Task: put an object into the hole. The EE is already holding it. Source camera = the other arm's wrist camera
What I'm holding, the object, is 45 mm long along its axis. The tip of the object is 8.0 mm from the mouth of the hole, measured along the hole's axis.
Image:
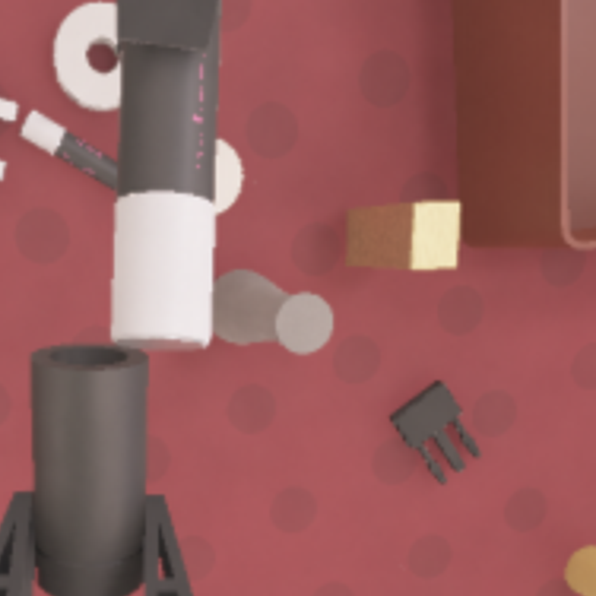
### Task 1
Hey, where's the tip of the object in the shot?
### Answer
(160, 344)
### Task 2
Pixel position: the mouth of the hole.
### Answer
(89, 356)
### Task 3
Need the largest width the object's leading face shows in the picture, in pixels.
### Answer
94 px
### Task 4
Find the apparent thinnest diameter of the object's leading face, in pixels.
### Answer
13 px
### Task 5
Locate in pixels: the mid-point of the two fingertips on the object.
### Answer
(158, 52)
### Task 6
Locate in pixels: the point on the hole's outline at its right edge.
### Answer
(129, 356)
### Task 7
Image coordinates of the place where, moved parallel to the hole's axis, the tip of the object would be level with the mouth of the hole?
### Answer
(158, 416)
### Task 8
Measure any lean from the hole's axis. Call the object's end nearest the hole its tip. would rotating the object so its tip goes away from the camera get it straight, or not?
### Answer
yes
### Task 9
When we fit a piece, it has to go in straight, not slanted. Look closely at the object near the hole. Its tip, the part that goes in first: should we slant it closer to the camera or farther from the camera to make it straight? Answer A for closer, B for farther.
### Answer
B
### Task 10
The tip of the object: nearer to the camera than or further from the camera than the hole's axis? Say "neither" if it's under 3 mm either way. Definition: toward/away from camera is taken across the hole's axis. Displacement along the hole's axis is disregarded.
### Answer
Nearer
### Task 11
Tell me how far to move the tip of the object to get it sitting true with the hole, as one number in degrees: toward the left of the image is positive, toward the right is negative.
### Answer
-2°
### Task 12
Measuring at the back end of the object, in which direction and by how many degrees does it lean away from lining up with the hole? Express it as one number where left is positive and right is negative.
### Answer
-2°
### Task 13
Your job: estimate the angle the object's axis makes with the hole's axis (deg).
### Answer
20 degrees
